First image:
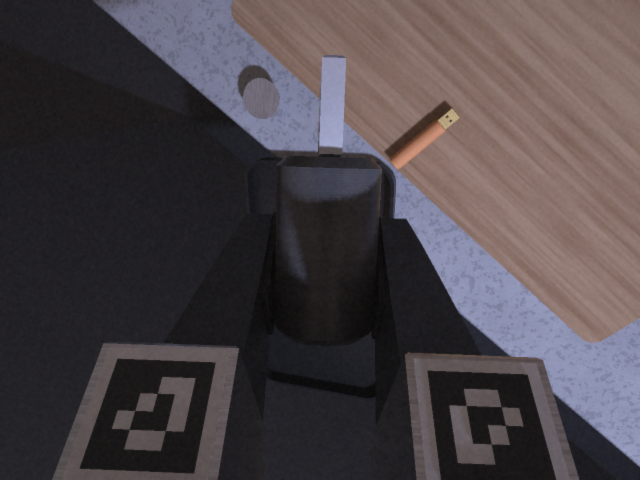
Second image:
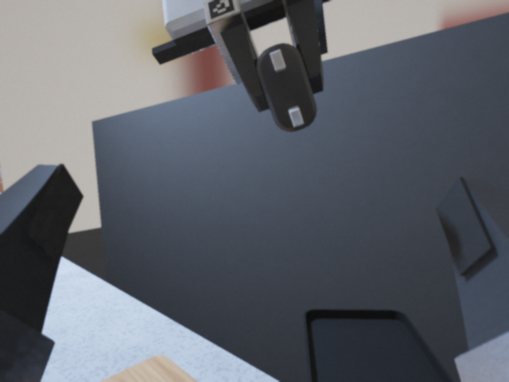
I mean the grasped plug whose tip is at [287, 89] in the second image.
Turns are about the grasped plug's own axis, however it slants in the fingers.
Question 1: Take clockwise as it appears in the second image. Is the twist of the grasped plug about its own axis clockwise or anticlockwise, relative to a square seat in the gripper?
Anticlockwise

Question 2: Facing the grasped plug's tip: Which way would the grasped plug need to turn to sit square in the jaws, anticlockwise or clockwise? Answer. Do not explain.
Clockwise

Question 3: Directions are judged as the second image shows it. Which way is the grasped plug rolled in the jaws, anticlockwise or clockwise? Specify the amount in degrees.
2° anticlockwise
